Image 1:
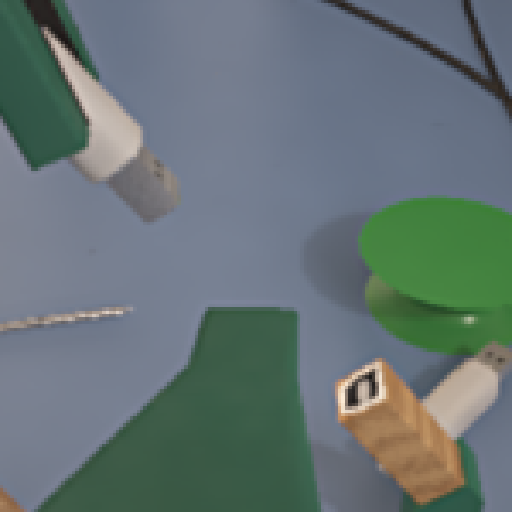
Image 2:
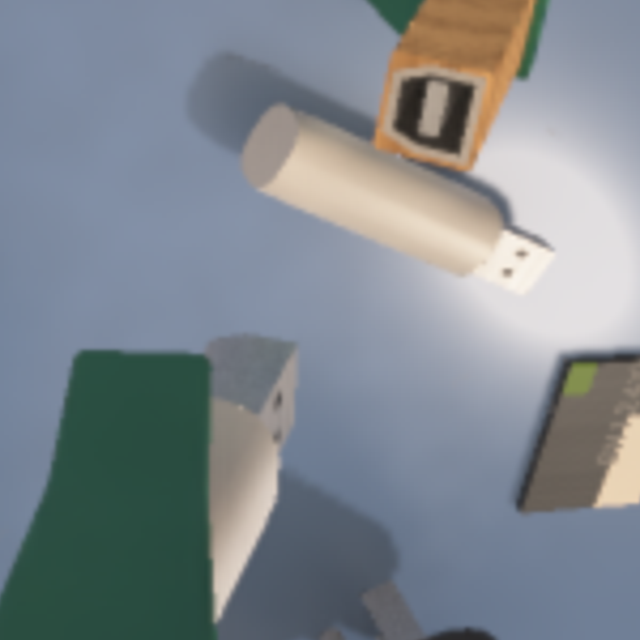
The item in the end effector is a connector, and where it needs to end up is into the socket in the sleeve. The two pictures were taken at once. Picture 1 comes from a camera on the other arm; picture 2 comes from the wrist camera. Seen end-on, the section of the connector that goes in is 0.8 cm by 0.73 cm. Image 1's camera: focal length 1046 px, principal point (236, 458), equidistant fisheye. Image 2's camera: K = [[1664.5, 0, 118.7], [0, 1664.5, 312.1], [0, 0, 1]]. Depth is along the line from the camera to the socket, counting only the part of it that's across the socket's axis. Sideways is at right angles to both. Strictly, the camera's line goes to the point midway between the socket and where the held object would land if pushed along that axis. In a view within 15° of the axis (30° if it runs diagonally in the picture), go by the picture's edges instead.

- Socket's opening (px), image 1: (361, 390)
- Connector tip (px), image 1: (164, 205)
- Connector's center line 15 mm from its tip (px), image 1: (105, 145)
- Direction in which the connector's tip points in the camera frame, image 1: [0.61, 0.56, 0.56]
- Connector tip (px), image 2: (253, 374)
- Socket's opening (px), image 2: (432, 112)
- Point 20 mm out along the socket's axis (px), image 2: (389, 191)
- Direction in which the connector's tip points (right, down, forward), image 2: [0.36, -0.49, 0.80]
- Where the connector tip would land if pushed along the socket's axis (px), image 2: (405, 107)
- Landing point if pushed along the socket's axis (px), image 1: (349, 397)
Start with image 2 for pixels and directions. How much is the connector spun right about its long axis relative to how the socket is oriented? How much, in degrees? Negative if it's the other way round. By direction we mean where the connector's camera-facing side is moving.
-6.2
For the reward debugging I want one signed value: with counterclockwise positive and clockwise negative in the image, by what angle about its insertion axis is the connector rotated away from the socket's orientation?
6.2°
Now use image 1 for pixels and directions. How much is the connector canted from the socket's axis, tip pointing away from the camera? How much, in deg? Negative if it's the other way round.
-0.1
